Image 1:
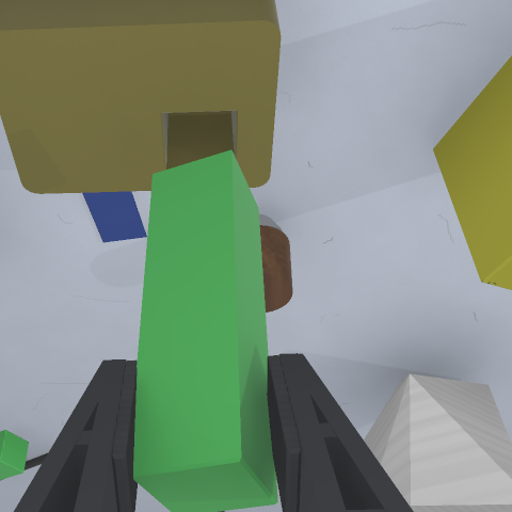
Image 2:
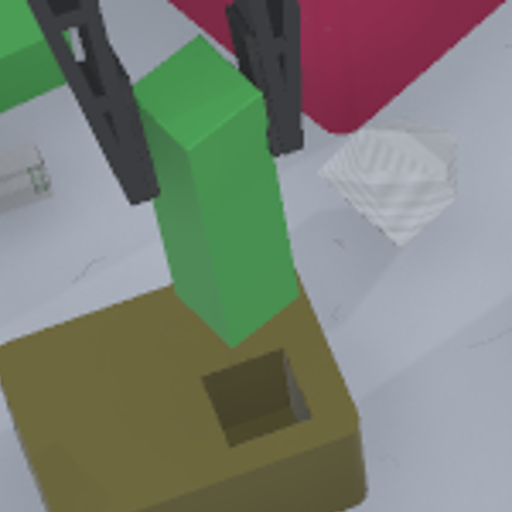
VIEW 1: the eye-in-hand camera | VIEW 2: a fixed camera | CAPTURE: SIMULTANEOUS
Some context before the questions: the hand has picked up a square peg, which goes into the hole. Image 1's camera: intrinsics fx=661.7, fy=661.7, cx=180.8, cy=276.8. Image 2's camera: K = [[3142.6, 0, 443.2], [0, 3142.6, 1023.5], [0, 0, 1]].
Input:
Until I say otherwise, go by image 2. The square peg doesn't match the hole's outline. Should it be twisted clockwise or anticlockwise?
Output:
clockwise
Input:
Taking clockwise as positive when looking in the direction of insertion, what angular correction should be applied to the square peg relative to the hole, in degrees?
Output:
20.4°
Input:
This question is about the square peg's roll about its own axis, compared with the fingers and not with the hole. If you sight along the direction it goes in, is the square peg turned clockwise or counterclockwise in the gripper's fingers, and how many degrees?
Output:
Counterclockwise, 20.4 degrees
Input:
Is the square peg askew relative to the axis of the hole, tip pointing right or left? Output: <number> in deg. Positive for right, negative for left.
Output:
1.2
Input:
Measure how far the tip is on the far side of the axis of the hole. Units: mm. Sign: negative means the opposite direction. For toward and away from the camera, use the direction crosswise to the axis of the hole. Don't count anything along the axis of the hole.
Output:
8.2
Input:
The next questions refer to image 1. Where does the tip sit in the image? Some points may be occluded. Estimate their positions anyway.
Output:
(206,189)
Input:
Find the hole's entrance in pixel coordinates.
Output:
(199,142)
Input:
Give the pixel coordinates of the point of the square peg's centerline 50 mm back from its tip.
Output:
(205,381)
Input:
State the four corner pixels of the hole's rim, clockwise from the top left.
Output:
(161,114), (236,111), (235,168), (166,170)
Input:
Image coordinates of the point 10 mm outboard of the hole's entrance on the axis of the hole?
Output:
(200,167)
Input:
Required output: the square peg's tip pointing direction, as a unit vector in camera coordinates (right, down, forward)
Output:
[0.03, -0.77, 0.64]
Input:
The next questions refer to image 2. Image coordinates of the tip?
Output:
(237,295)
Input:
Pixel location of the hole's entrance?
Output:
(255,396)
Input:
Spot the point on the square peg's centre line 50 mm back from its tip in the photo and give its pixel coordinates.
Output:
(207,154)
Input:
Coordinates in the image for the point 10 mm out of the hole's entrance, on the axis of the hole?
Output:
(251,372)
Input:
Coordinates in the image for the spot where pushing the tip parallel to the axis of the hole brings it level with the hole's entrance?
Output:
(249,364)
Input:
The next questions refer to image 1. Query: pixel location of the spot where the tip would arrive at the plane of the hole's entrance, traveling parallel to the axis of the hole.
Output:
(205,117)
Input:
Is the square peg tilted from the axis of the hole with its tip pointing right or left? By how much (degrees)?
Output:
Right, 1.2 degrees
